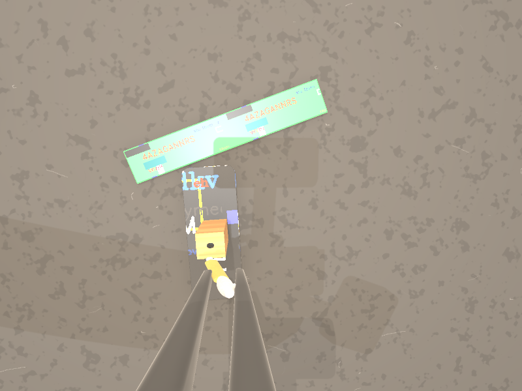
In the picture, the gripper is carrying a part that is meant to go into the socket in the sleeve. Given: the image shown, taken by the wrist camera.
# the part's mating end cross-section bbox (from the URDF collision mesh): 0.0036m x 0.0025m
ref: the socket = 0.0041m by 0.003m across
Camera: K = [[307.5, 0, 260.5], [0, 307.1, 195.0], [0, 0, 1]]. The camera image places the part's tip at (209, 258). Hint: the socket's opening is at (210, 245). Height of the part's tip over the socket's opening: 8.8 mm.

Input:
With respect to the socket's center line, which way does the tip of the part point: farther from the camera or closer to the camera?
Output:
Farther
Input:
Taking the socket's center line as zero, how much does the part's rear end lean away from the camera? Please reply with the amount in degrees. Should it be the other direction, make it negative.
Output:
-7
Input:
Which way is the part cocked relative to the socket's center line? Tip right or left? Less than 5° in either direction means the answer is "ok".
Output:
Left
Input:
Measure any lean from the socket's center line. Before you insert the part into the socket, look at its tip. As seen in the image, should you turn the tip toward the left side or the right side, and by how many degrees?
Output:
The right side, 13 degrees
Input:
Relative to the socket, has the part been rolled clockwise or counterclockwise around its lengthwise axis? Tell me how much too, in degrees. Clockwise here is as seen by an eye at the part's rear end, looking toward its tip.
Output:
Can't tell exactly from this view: probably between 7° clockwise and 31° counterclockwise. I'd look again from closer, or from another side.
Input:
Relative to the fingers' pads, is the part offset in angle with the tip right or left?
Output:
Left
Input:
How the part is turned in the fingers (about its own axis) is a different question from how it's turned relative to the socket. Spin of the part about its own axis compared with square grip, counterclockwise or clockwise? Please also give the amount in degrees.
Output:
Can't tell exactly from this view: probably between 18° clockwise and 19° counterclockwise. I'd look again from closer, or from another side.
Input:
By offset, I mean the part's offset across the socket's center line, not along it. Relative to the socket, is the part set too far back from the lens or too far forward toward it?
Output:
Too far back from the lens, 4.4 mm.
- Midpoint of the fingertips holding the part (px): (224, 274)
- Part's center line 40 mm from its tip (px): (224, 285)
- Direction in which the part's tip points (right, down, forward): [-0.32, -0.08, 0.94]
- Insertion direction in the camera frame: [-0.06, -0.12, 0.99]
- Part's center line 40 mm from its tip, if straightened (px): (198, 291)
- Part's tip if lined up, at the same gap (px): (208, 250)
